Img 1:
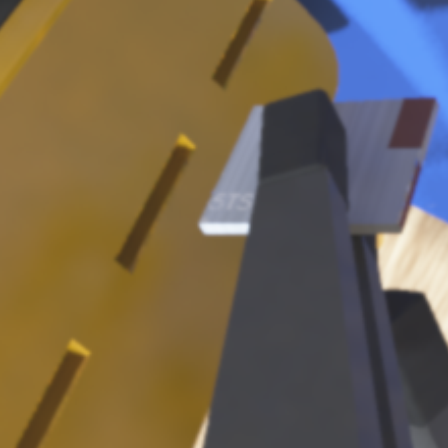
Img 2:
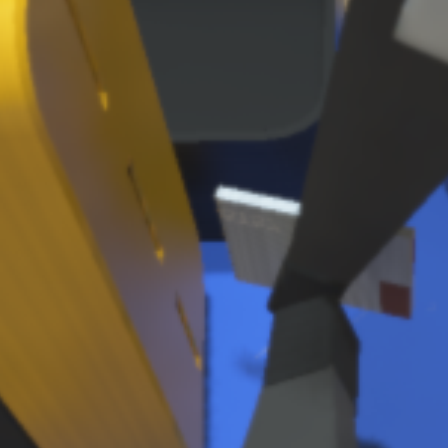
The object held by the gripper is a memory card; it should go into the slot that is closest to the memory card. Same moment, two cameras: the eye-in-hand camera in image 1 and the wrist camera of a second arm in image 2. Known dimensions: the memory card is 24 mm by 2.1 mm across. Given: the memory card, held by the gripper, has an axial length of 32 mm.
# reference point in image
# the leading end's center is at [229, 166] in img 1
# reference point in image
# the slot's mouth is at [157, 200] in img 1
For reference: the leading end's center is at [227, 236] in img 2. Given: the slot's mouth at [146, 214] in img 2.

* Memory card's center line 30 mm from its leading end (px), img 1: [407, 161]
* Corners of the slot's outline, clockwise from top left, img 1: [181, 137], [193, 148], [130, 270], [117, 259]
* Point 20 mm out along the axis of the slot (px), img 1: [240, 169]
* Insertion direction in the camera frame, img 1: [-0.71, 0.36, 0.61]
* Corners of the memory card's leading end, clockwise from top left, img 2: [218, 186], [239, 271], [235, 280], [214, 196]
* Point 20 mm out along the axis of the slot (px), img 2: [268, 204]
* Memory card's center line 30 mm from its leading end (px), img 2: [401, 274]
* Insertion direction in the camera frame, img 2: [-1.00, 0.08, -0.04]
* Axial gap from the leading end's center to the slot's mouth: 13 mm
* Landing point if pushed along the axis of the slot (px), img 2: [152, 242]
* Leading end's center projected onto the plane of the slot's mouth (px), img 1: [179, 185]
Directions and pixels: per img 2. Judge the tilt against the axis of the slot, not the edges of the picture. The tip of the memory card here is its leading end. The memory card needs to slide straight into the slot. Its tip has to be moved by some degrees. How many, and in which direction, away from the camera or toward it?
12 degrees, toward the camera.
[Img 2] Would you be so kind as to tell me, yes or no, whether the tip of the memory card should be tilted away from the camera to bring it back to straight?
No
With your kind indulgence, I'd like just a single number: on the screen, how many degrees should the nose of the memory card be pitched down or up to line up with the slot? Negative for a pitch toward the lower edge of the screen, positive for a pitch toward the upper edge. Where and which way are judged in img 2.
-16°
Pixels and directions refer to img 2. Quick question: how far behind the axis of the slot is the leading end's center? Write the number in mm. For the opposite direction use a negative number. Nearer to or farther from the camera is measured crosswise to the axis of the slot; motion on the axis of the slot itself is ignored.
3
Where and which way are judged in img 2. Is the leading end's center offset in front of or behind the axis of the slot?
Behind
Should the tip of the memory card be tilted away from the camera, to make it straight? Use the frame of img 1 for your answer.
Yes
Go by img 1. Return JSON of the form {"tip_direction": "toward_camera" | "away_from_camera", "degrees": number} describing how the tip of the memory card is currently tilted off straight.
{"tip_direction": "toward_camera", "degrees": 12}
